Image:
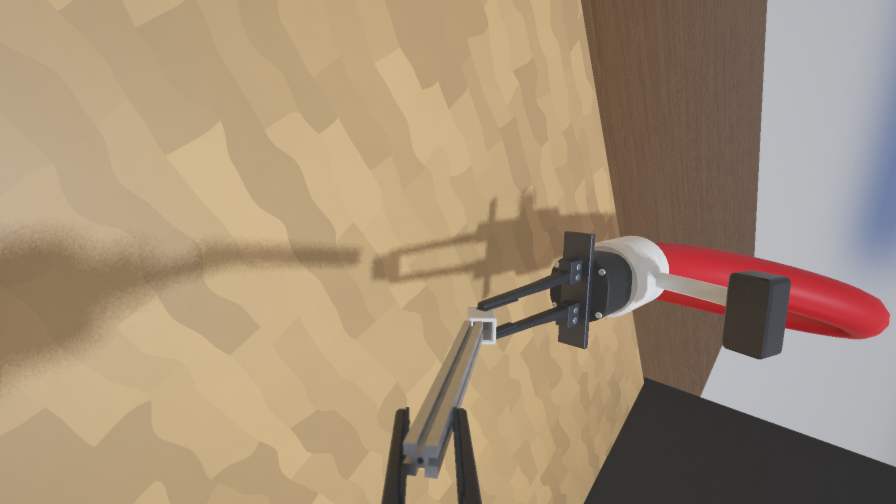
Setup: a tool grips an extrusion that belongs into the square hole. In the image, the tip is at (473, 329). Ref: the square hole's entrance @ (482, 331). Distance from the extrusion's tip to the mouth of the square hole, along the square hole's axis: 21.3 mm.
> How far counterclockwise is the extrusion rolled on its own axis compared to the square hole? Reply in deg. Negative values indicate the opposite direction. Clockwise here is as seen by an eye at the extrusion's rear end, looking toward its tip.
1

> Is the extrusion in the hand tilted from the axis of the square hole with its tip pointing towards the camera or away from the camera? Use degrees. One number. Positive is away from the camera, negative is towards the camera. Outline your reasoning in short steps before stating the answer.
Tip at (473, 329)
50 mm back along its center line: (459, 364)
If it were straight, that would be at (481, 367)
The difference has a component of 7.0 px towards the camera
At about 2.19 px/mm, that's 7.0 / 2.19 = 3.2 mm
Its rear end leans asin(3.2 / 50) = 4° that way, so its tip points away from the camera
Answer: 4

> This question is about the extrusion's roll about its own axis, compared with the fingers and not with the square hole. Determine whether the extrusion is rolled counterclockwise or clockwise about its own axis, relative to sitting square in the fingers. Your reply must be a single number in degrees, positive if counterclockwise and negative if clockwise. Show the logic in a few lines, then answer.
Across its tip, its midline runs from (464, 329) to (483, 330)
Square in the fingers, that would run from (464, 329) to (483, 330)
So it's rolled about 0°
Answer: 0

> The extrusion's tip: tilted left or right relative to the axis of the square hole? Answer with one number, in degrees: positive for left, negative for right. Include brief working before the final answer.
Tip at (473, 329)
50 mm back along its center line: (459, 364)
If it were straight, that would be at (481, 367)
The difference has a component of 20.7 px left
At about 2.3 px/mm, that's 20.7 / 2.3 = 9.0 mm
Its rear end leans asin(9.0 / 50) = 10° that way, so its tip points right
Answer: -10

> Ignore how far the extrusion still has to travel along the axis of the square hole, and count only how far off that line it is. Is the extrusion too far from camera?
No

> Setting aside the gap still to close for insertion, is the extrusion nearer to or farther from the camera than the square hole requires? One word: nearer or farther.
nearer

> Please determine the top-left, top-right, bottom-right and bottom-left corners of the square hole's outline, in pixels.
(473, 322), (492, 322), (491, 340), (472, 340)

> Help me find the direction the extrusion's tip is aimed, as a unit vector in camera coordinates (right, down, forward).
[0.20, -0.14, 0.97]

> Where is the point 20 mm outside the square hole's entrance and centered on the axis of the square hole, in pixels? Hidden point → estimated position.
(485, 343)

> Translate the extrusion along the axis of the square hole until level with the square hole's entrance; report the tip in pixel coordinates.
(471, 317)

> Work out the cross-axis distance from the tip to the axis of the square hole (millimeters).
10.5 mm
